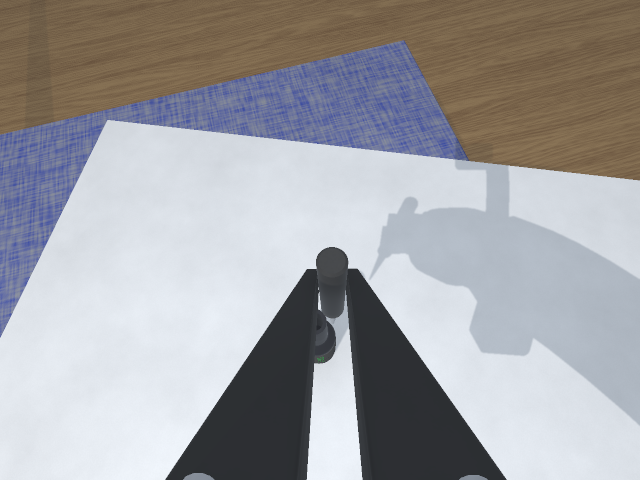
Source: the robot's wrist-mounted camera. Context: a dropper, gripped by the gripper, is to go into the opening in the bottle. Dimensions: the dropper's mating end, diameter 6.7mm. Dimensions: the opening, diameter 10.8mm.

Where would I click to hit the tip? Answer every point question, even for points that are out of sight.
[332, 322]
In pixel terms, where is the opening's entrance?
[313, 321]
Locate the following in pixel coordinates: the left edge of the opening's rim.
[304, 321]
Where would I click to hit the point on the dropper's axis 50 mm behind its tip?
[332, 299]
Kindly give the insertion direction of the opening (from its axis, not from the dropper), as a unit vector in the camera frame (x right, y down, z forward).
[0.03, 0.41, 0.91]
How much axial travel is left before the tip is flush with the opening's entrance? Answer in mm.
Hard to tell from nearly end-on: about 0 to 21 mm. A side view would settle it.
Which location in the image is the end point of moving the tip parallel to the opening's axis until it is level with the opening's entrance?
[332, 323]
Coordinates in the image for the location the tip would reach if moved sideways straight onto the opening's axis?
[313, 321]
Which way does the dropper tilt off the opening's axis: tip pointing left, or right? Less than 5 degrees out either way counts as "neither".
neither
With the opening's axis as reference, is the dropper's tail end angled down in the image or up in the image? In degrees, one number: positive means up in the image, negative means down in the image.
0
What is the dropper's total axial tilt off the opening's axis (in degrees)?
0 degrees
